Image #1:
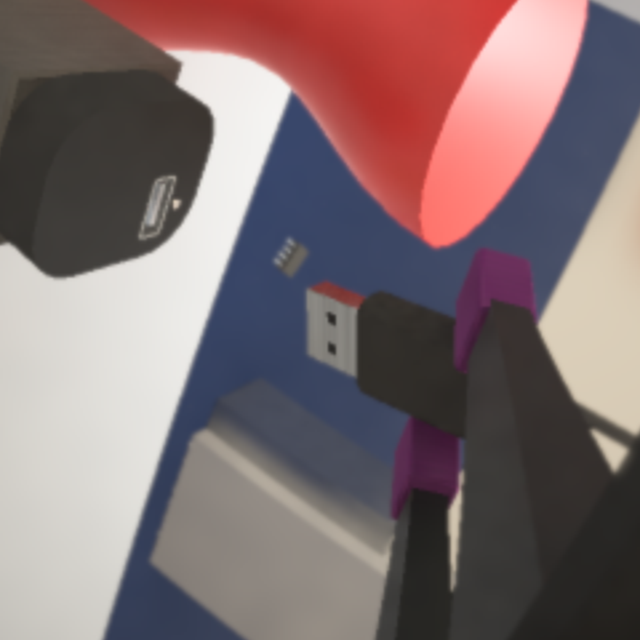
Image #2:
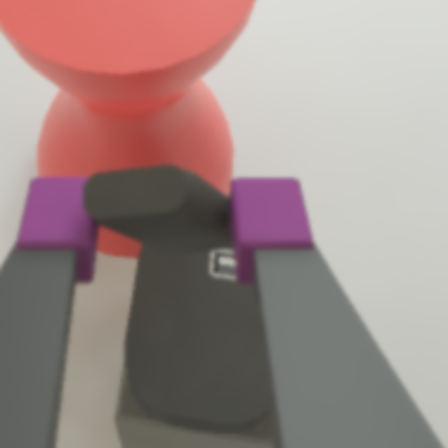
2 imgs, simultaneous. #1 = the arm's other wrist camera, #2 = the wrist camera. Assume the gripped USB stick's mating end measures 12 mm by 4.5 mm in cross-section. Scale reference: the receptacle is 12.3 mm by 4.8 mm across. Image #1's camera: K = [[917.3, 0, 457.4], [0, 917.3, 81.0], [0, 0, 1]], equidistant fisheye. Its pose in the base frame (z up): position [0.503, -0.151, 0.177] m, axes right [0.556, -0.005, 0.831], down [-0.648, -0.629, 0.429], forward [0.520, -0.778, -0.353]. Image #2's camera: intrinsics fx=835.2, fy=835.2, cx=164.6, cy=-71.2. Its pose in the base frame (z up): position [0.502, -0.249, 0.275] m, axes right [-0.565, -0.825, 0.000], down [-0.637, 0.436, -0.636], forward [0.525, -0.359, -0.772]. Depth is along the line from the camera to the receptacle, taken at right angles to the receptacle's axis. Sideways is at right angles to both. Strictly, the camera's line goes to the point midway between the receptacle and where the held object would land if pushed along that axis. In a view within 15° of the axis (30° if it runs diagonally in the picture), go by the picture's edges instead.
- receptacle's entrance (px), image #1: (157, 207)
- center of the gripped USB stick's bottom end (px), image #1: (316, 318)
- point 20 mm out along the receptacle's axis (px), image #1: (231, 261)
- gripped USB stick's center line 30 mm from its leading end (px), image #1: (464, 381)
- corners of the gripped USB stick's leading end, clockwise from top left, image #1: (305, 288), (326, 280), (326, 346), (307, 355)
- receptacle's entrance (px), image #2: (240, 266)
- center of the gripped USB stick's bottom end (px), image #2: (216, 237)
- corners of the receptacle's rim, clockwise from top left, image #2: (214, 251), (268, 259), (266, 281), (212, 272)
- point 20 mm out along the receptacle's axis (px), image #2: (247, 235)
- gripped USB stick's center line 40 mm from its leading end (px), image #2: (140, 195)
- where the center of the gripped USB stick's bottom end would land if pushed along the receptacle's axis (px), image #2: (207, 308)
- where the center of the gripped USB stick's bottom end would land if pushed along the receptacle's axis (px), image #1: (129, 185)

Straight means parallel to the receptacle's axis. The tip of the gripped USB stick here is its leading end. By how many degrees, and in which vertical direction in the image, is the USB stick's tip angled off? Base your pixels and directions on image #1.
7° down

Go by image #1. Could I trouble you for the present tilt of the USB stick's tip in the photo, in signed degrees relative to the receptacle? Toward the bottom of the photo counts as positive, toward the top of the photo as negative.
+7°

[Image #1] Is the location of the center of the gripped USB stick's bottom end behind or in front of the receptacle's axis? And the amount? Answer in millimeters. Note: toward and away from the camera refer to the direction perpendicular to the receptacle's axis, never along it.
in front, 12 mm

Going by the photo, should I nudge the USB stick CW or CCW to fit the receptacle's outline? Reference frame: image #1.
Nudge it 8° CW.

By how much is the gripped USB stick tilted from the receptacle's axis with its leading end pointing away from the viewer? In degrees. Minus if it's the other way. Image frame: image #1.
+20

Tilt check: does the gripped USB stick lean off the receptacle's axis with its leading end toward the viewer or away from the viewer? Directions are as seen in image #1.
away

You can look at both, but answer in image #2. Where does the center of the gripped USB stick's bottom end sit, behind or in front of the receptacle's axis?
in front

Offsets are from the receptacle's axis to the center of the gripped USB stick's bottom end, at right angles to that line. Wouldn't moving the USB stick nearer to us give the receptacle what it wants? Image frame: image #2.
No
